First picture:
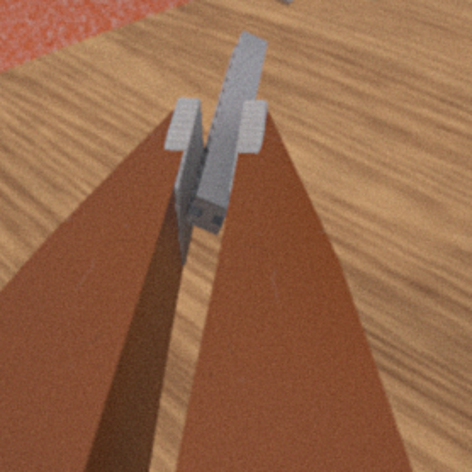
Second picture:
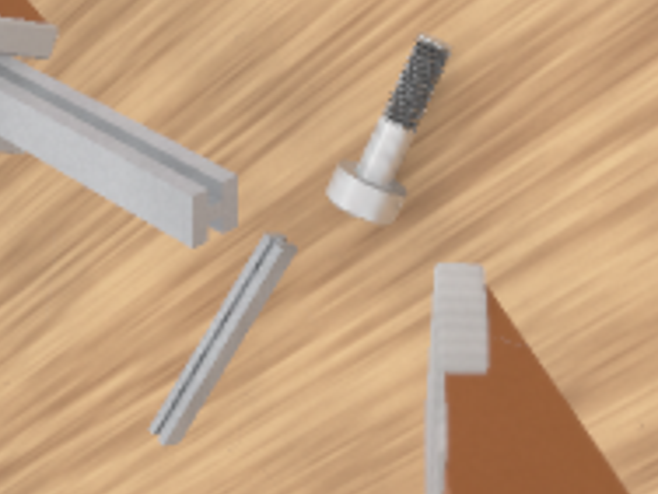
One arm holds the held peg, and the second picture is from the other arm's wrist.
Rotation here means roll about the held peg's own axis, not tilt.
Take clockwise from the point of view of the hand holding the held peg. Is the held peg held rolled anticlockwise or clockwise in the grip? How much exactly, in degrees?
clockwise, 25°
